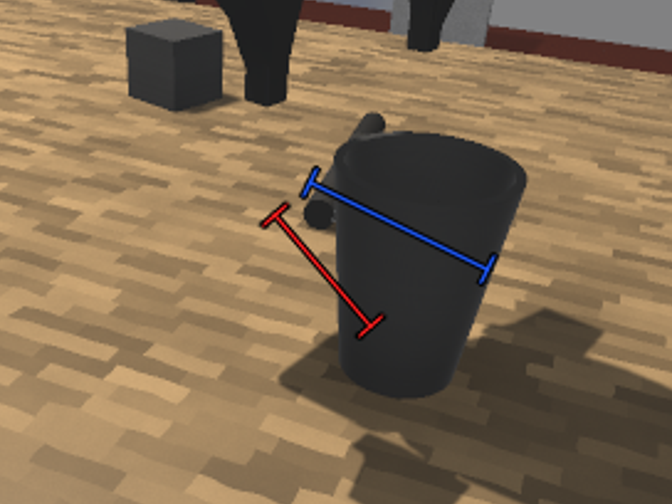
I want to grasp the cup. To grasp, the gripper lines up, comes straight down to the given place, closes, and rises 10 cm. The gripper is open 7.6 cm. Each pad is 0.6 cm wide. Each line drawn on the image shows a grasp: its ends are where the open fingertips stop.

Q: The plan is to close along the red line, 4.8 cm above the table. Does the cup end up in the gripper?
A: No
